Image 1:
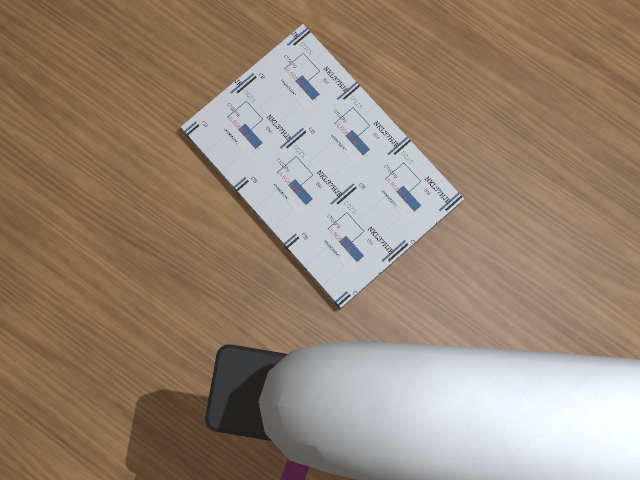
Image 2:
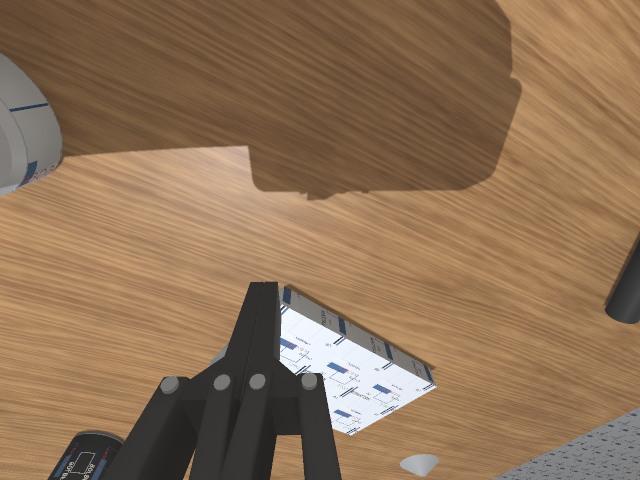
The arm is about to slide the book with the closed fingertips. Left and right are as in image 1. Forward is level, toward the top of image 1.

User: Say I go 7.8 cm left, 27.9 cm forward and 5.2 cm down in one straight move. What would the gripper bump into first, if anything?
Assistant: Nothing
